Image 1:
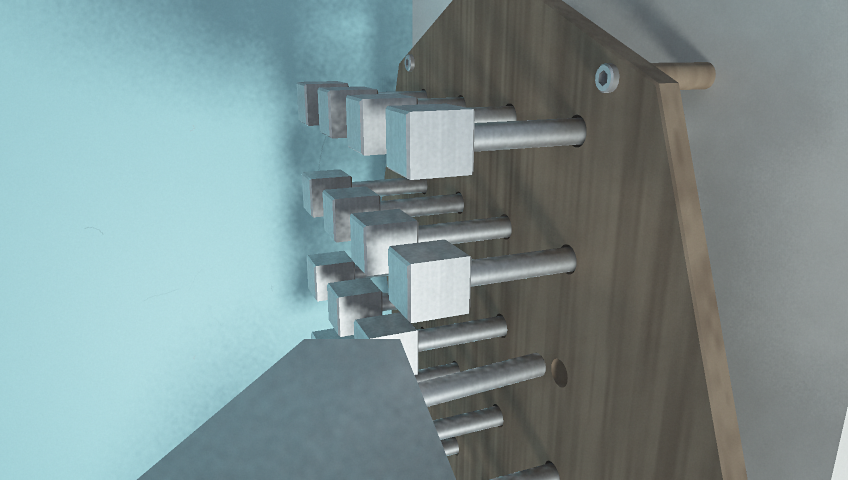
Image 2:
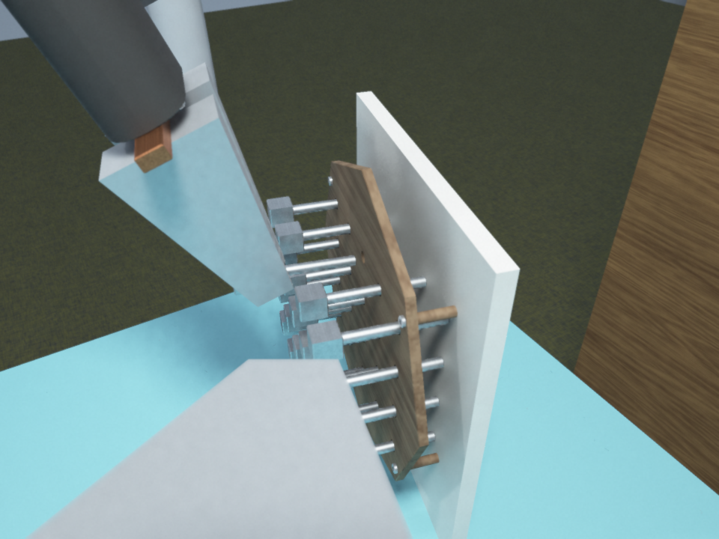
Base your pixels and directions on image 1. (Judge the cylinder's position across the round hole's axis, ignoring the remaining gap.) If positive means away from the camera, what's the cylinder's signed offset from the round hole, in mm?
+1.1 mm
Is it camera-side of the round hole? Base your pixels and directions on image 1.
No.
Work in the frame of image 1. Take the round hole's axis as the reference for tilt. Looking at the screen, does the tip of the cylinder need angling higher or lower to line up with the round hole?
Lower
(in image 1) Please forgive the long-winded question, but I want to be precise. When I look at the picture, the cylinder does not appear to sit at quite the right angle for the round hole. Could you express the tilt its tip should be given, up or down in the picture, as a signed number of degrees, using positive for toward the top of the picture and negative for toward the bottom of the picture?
-2°
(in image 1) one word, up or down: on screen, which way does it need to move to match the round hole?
down
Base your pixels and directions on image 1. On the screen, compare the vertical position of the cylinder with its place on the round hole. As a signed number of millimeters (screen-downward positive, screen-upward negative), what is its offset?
-2.8 mm
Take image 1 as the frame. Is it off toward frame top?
Yes
